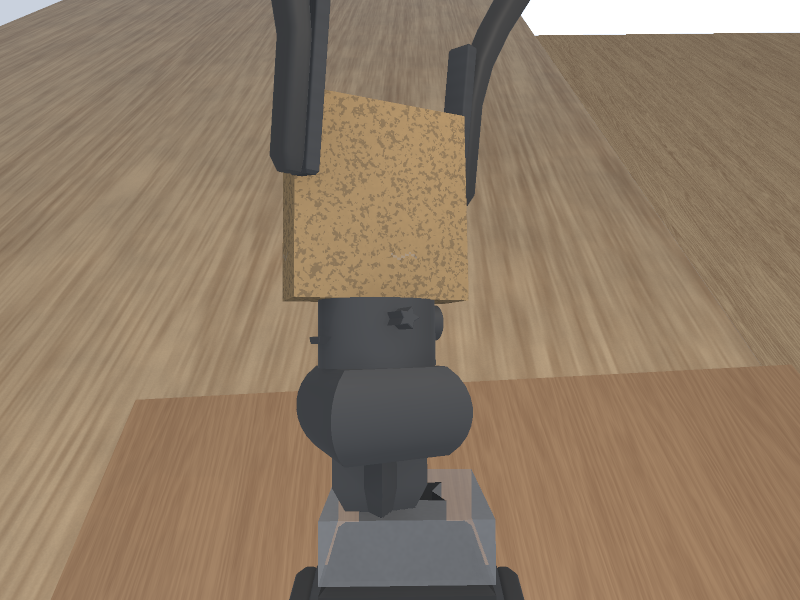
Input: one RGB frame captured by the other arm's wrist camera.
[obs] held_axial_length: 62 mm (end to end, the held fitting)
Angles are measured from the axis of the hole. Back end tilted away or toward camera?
away

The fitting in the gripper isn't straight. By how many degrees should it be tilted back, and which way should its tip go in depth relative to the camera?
2°, tip away from the camera

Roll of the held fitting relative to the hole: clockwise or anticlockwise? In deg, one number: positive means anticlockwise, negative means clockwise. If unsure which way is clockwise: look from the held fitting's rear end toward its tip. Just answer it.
23

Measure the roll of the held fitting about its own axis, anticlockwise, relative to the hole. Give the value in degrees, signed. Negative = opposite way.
23

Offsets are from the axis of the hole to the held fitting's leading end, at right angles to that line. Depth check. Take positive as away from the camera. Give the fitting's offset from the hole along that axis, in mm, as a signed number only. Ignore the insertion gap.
-8.5

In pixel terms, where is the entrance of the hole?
x=405, y=491

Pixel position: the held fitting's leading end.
x=379, y=505

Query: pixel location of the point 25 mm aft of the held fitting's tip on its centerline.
x=378, y=342

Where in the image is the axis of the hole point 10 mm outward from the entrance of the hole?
x=405, y=431

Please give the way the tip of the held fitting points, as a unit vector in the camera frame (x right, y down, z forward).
[0.01, 1.00, -0.08]

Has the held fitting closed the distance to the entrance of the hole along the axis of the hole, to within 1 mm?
Yes

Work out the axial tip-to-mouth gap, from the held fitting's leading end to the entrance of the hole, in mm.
0.7 mm

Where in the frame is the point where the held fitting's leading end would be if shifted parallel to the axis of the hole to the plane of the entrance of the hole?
x=379, y=510

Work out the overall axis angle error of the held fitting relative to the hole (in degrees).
2 deg
